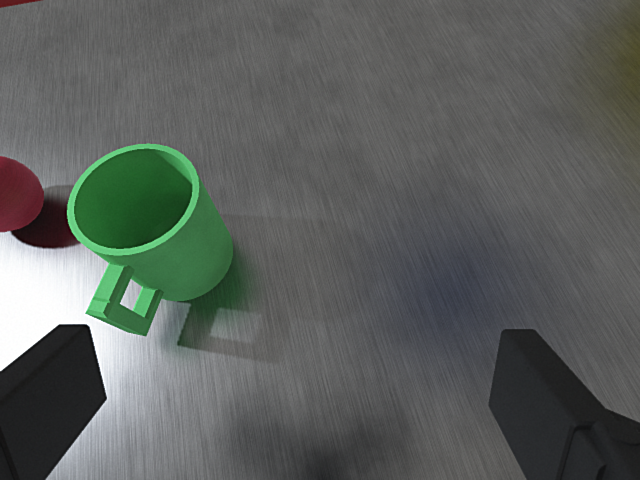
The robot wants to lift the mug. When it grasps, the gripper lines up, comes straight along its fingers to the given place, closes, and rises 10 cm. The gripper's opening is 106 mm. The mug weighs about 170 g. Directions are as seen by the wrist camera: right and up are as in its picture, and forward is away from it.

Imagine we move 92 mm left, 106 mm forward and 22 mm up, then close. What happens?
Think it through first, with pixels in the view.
Open fingertips: [43, 261] and [234, 262]
Their height above the table: 57 mm
Way in: clear.
The fingers overlap it by 25 mm from their tips.
Width at the pads: 52 mm
Once gripped, the pads press on it head-on.
Weight: about 170 g
Center of mass: [162, 242]
The pads can hold that.
Answer: It's held firmly, and lifts cleanly.
